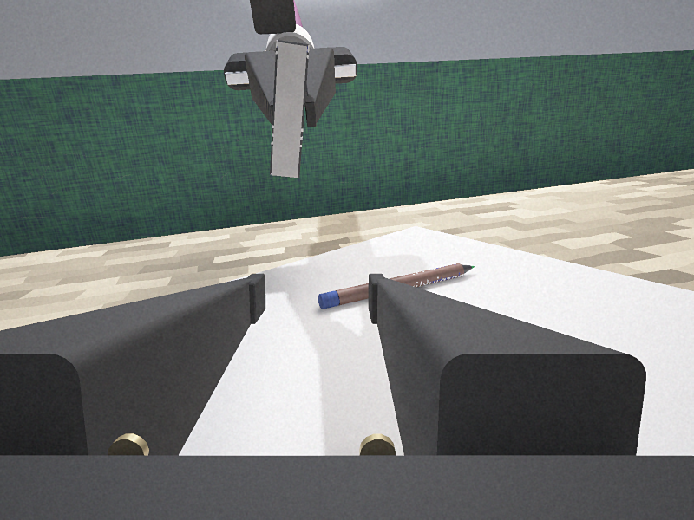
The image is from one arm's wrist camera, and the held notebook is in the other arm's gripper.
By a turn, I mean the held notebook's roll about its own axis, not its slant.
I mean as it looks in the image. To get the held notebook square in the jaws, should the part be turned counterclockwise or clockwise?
Counterclockwise

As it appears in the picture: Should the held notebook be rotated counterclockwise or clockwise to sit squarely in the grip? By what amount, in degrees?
11° counterclockwise

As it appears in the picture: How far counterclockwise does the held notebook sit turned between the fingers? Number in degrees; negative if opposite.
-11
